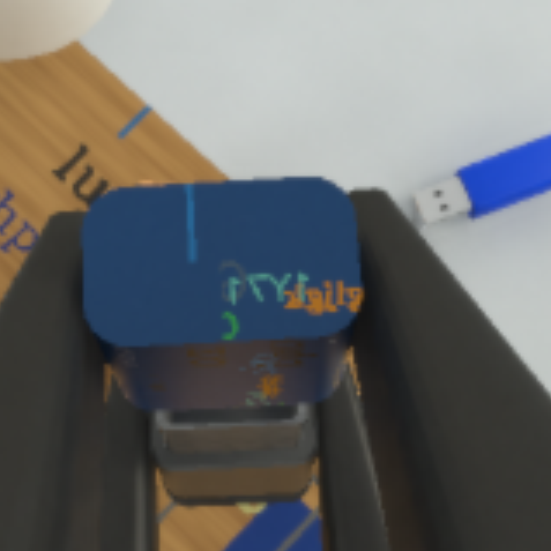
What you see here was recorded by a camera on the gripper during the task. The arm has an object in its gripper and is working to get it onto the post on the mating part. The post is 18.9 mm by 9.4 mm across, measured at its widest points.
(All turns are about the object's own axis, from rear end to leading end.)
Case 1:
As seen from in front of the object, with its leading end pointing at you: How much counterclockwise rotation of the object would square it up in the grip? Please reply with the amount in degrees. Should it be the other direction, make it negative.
-1
